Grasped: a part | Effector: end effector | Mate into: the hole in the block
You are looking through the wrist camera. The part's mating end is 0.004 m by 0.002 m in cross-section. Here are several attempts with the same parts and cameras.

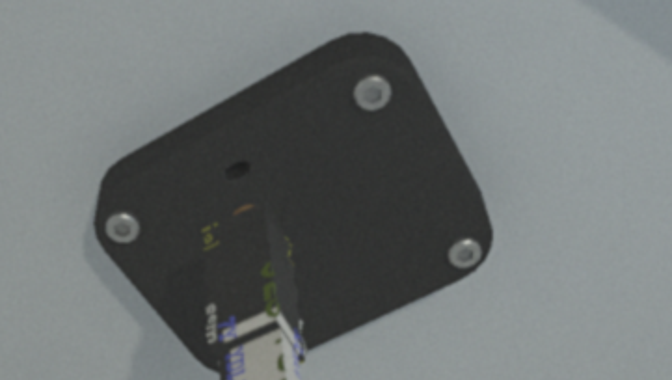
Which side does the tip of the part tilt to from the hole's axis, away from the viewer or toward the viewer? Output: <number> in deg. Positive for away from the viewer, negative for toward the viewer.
0

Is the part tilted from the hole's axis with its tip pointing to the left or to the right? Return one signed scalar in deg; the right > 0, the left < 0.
-3
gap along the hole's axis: 7.8 mm

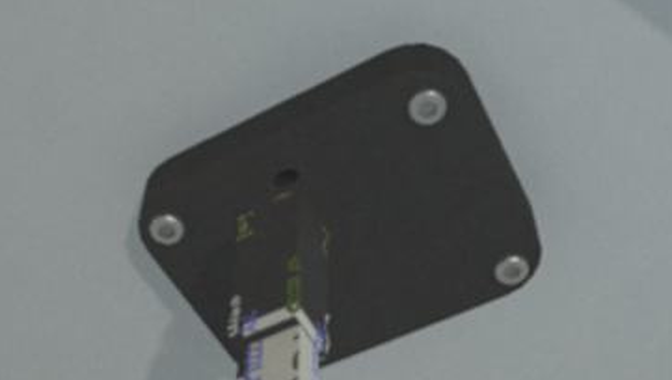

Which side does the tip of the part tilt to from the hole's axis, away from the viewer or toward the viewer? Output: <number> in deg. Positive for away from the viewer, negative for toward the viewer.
0

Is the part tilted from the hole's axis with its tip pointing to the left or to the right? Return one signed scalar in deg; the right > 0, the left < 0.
0
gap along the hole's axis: 5.2 mm
